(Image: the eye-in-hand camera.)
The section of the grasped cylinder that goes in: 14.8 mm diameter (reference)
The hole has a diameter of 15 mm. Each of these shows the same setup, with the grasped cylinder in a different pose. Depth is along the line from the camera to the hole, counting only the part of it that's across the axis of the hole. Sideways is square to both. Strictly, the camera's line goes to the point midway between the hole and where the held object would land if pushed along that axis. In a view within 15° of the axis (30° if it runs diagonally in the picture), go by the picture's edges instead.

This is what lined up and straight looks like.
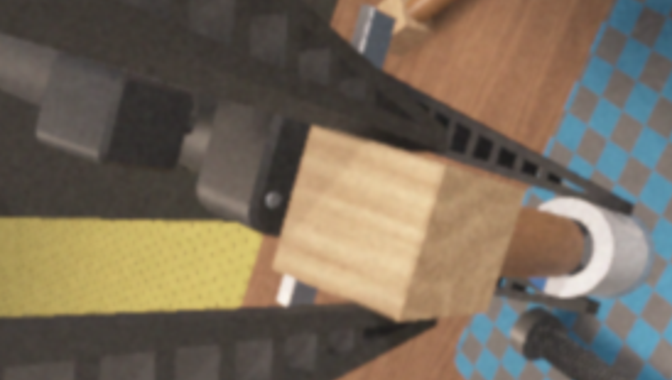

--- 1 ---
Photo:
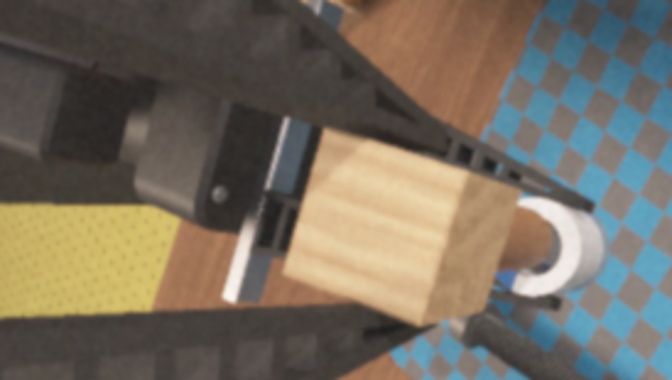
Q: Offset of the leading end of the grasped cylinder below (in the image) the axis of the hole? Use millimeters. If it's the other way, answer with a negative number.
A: -1.8
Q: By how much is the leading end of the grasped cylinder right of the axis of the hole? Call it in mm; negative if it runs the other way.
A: -0.7
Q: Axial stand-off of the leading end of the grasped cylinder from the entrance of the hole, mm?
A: Hard to tell when looking along the axis: roughly 4 to 25 mm. A side view would help.

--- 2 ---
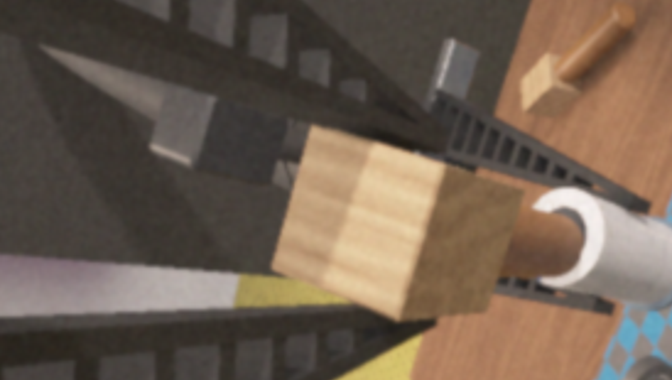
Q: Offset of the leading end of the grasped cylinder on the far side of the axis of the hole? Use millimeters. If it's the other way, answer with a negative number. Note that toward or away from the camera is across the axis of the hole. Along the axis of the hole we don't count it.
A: -3.3
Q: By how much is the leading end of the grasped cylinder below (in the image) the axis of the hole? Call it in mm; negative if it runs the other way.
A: +2.5
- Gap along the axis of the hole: 5.9 mm

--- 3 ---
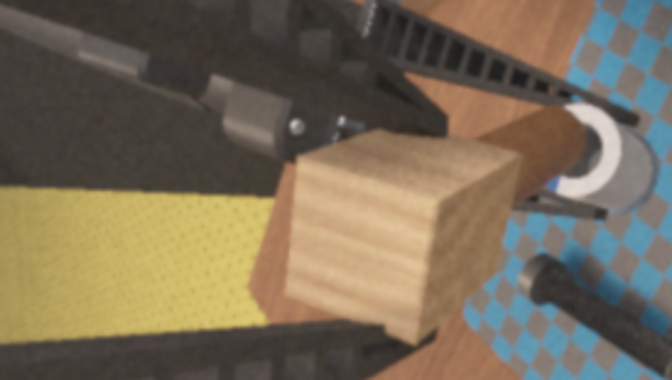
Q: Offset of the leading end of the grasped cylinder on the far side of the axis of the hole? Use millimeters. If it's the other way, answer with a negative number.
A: -3.4
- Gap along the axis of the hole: 26.7 mm

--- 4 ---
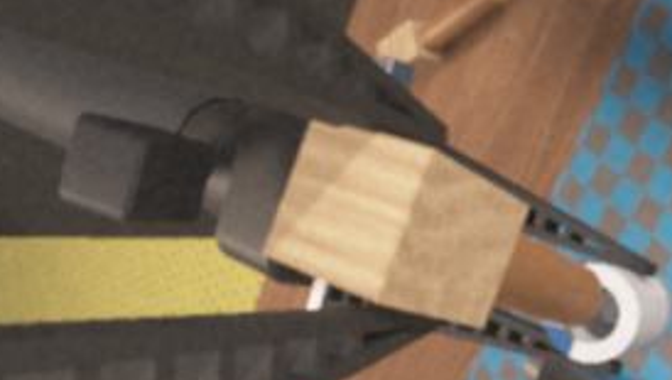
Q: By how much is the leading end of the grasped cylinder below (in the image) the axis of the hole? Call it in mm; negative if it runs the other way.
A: -4.2
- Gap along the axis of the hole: 11.4 mm
